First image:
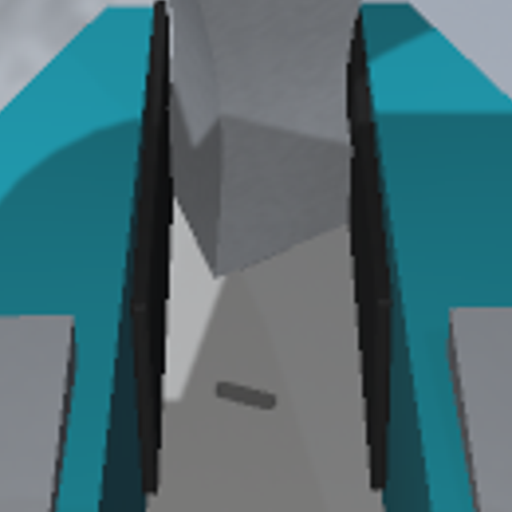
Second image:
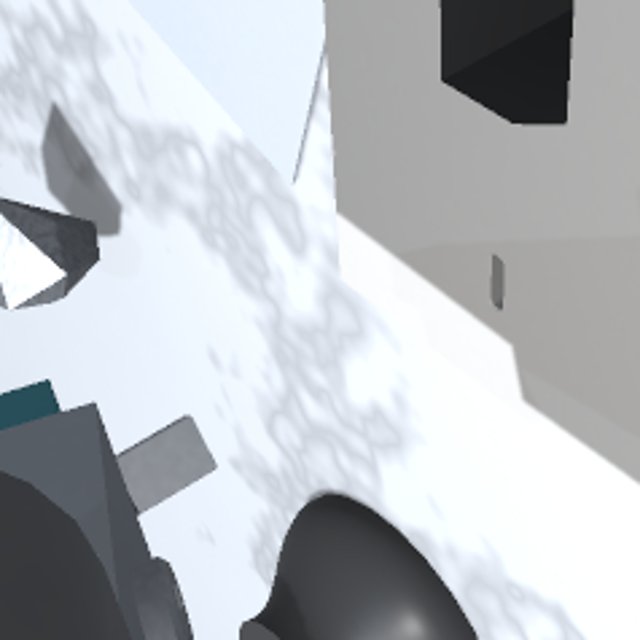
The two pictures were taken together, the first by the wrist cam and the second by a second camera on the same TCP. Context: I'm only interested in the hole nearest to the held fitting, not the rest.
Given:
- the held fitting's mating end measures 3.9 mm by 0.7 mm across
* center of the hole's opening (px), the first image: (245, 394)
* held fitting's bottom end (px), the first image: (262, 256)
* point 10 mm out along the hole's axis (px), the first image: (243, 339)
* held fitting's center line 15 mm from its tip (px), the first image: (260, 135)
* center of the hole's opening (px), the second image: (495, 283)
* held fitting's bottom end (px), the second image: (202, 441)
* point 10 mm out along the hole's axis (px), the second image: (377, 353)
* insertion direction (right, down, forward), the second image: [0.84, -0.49, 0.24]
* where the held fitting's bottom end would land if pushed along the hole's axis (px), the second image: (496, 267)
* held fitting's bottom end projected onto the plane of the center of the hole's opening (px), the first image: (264, 400)
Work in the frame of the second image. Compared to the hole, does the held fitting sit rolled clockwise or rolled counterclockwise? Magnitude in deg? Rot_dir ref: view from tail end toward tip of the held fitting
40 degrees counterclockwise
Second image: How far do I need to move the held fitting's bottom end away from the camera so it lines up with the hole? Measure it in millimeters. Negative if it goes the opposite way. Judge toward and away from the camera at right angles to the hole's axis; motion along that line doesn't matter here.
1
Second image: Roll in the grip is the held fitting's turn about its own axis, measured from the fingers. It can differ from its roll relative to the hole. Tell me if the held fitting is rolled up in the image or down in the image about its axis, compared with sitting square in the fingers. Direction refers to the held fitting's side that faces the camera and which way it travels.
up
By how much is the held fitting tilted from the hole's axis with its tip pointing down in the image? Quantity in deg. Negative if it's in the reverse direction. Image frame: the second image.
0
